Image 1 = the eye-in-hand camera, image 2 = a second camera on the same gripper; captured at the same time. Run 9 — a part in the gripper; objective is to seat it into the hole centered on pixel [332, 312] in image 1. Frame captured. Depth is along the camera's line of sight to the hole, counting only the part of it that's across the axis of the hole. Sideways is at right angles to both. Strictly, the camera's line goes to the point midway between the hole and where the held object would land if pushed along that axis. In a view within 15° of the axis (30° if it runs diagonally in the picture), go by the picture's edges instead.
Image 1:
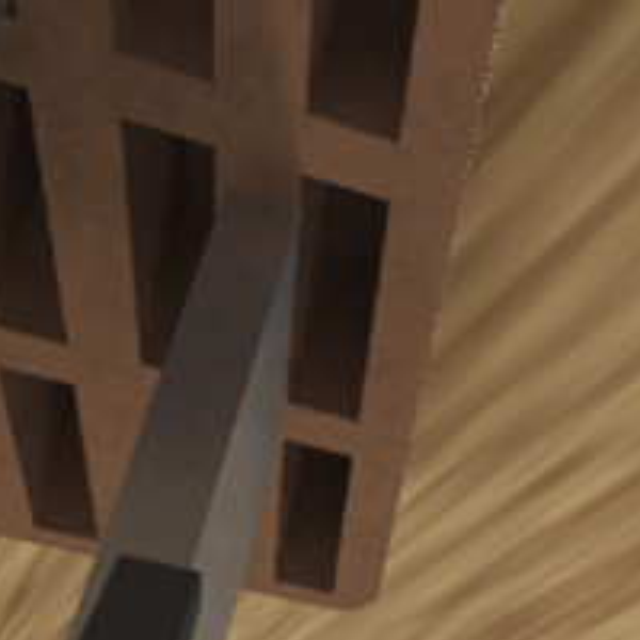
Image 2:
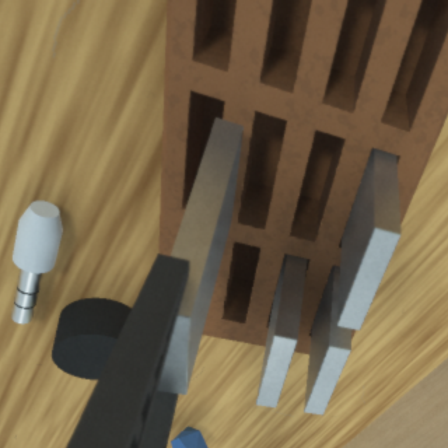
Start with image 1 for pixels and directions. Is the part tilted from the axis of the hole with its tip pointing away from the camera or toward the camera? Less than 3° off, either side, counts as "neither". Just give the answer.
Away

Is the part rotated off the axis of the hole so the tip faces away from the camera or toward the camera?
Away

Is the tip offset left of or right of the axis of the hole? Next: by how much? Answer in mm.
Left, 6.3 mm
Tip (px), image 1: [254, 337]
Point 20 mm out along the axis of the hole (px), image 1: [291, 479]
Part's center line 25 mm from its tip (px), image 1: [194, 529]
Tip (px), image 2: [224, 174]
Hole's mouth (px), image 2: [201, 159]
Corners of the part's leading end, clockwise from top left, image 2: [215, 116], [243, 125], [231, 221], [208, 215]
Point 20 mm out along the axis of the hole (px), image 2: [184, 204]
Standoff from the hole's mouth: 4.9 mm
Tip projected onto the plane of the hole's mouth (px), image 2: [227, 164]
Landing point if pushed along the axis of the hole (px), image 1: [264, 298]
